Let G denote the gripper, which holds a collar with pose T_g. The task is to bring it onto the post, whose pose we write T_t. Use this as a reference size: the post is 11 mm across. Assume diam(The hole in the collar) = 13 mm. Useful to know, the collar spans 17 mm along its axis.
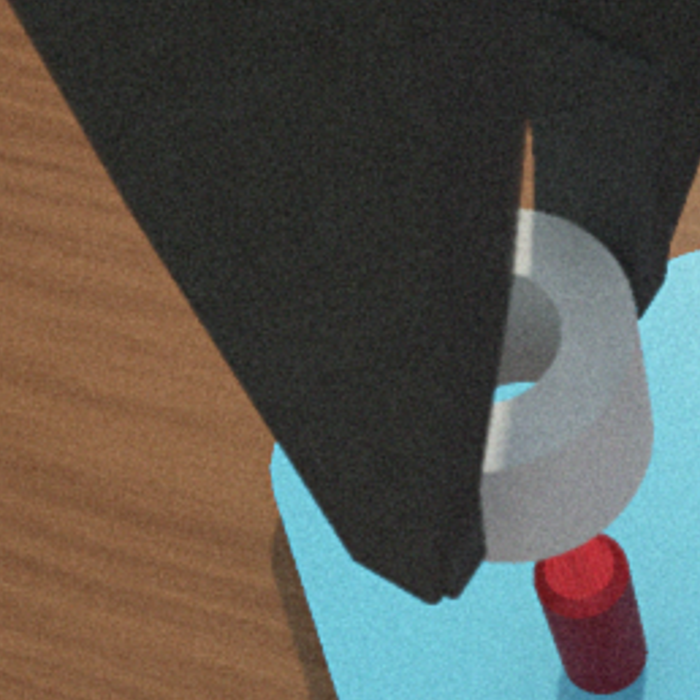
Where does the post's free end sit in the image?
(579, 567)
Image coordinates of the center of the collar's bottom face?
(519, 442)
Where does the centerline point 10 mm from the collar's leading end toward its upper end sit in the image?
(501, 383)
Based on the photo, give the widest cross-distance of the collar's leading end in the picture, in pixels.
269
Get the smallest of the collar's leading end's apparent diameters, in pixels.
233
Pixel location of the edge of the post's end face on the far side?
(569, 537)
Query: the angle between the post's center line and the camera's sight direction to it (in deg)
28
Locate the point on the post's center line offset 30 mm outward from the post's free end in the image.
(536, 423)
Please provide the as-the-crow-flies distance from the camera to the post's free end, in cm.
17.9 cm
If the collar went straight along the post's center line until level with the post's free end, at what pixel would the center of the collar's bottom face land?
(562, 576)
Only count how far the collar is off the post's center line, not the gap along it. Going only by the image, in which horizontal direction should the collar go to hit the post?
Rightward
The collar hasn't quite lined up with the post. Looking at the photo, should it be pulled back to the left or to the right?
It should be pulled back to the right.
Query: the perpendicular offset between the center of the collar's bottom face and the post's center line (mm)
2.1
